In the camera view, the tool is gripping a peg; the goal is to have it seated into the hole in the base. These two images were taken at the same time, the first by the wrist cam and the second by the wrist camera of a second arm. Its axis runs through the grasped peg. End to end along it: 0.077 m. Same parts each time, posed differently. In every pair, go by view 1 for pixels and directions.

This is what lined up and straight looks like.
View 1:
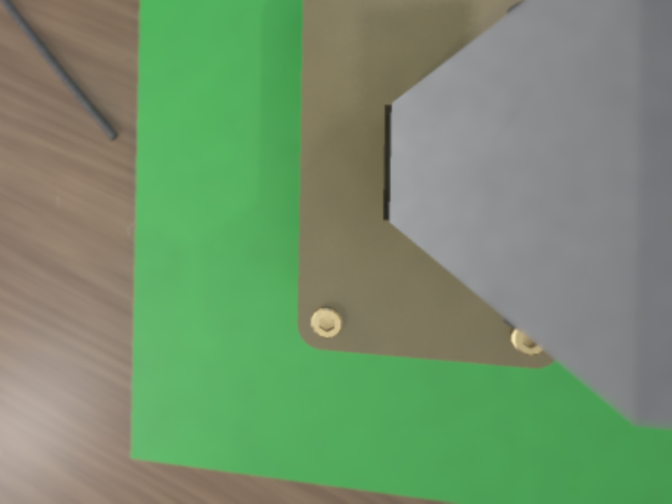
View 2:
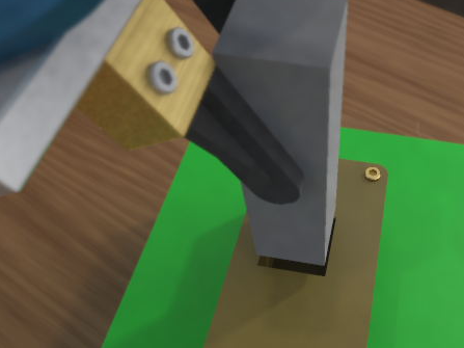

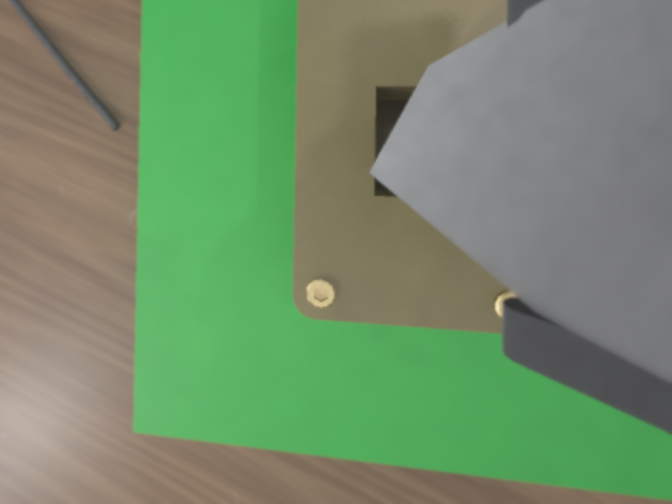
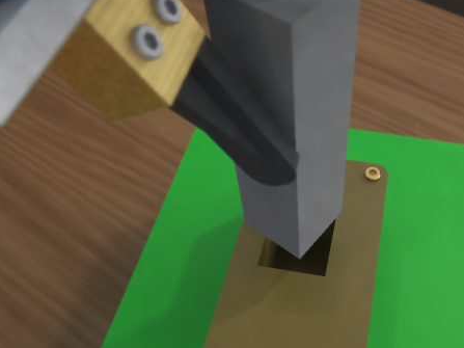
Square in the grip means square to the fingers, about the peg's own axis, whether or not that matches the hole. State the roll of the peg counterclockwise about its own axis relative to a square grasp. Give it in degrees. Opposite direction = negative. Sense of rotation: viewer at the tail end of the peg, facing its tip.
-27

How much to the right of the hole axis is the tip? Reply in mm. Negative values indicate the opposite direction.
+1.1

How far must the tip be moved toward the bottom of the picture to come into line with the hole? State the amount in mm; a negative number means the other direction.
-1.4

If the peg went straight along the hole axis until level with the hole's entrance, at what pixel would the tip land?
(439, 149)

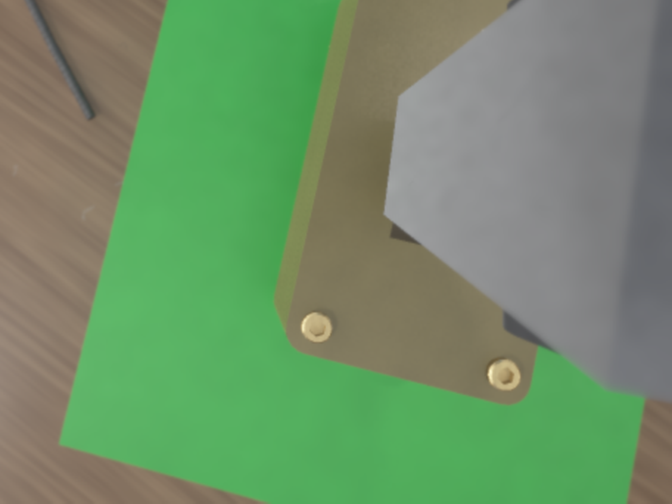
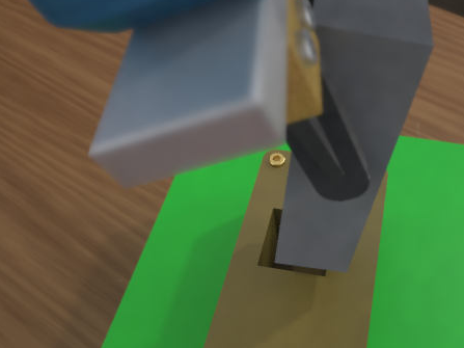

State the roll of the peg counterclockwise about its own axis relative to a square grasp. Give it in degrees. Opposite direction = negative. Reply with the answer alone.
-6

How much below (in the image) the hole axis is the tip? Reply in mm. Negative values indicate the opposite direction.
-5.9

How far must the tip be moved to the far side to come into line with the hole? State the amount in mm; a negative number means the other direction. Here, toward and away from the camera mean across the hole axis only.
+4.3

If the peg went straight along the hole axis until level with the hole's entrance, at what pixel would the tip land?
(430, 167)

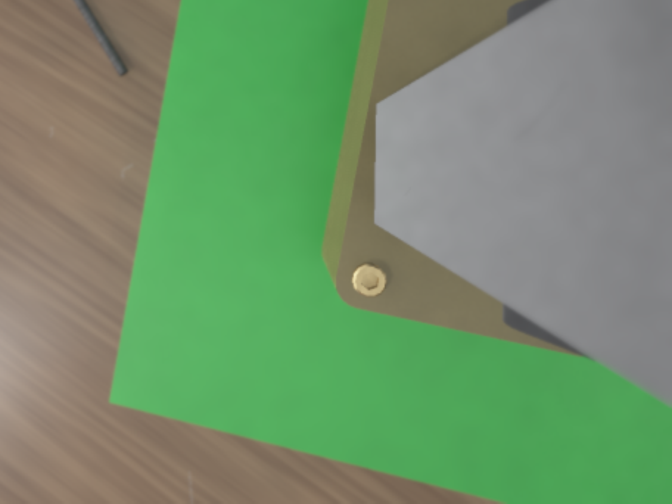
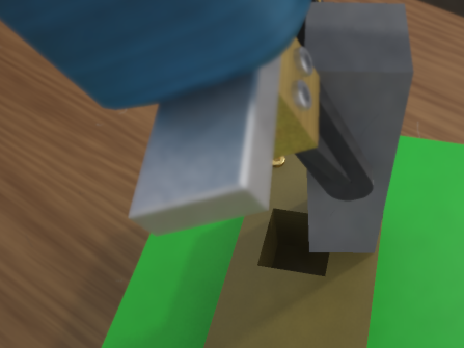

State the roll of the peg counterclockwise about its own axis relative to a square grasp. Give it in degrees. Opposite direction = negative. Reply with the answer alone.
0

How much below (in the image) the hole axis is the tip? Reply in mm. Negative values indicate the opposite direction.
+5.5

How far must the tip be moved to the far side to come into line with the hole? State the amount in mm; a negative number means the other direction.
+14.5

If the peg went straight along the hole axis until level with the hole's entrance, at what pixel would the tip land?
(437, 164)

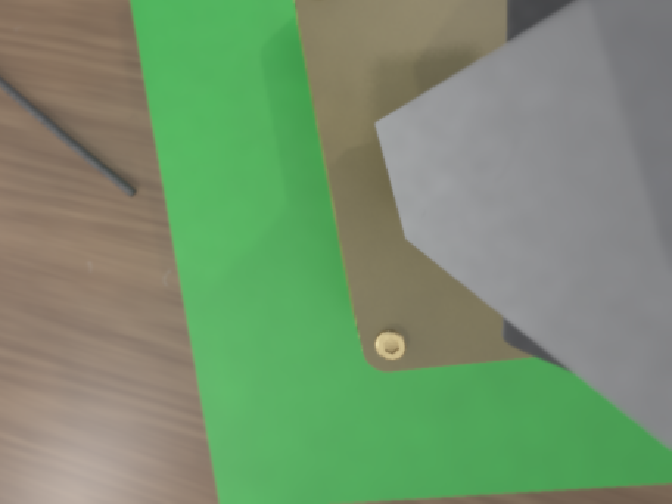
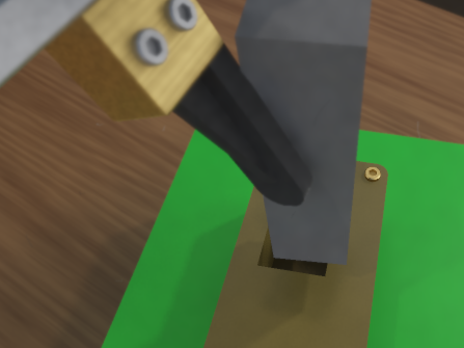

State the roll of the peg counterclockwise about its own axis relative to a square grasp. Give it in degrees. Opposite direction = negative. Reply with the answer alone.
+15

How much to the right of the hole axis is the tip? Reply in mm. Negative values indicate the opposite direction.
-6.3

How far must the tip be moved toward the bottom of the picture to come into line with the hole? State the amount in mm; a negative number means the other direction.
+1.6

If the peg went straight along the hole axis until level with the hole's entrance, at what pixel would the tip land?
(434, 165)

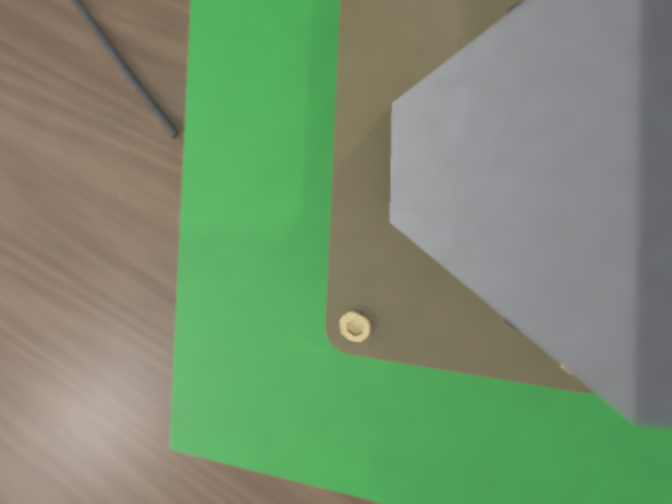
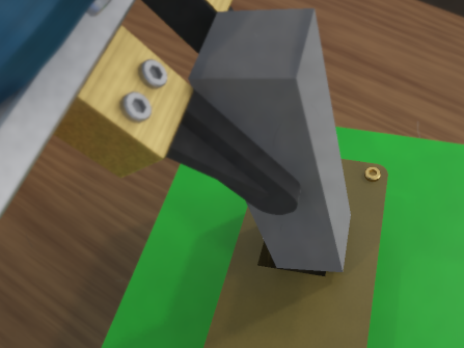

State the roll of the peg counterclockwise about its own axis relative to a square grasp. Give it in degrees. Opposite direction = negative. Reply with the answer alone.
0

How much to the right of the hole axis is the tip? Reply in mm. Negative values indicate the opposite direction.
-5.5

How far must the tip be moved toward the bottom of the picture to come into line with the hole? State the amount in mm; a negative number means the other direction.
+0.3

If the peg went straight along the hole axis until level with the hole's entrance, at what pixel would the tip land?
(453, 164)
